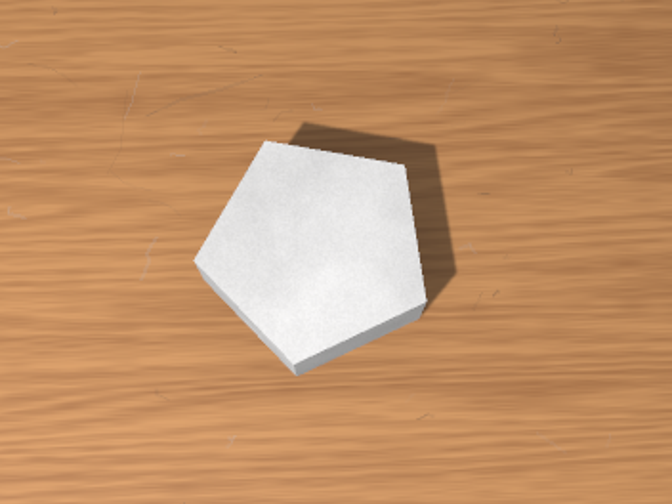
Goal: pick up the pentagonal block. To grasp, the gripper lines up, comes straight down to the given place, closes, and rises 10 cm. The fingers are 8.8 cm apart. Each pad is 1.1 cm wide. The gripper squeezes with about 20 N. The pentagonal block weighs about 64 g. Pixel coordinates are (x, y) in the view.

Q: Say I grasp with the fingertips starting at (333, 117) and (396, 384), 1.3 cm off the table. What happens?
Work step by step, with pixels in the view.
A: Way in: clear.
The fingers overlap it by 0.9 cm from their tips.
Width at the pads: 5.6 cm
Once gripped, the pads press on it about 20° from head-on.
Weight: about 64 g
Center of mass: (317, 255), 1.4 cm horizontally from the middle of where it's gripped
The pads can hold that.
Answer: It's held firmly, and lifts cleanly.
